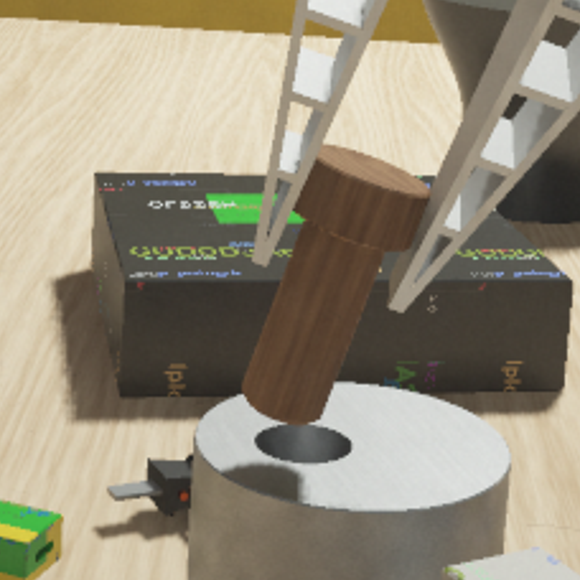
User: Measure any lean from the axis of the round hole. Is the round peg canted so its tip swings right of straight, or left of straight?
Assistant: Left
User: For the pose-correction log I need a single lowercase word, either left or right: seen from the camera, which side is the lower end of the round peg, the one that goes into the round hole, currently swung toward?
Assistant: left
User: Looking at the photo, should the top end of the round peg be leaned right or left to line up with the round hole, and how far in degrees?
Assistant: Left, 17°
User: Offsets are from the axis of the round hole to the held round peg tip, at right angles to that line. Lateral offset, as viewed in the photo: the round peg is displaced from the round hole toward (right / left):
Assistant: Left
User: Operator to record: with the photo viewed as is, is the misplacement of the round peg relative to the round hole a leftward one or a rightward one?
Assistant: Leftward
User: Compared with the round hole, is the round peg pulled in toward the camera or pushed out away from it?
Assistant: Pulled in
